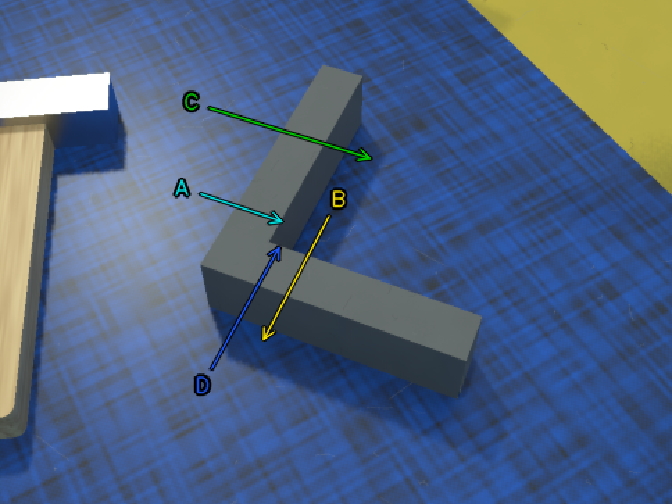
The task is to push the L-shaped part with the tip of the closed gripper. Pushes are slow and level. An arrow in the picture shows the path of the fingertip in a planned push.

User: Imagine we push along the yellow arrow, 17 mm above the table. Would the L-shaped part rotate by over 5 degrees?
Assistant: No
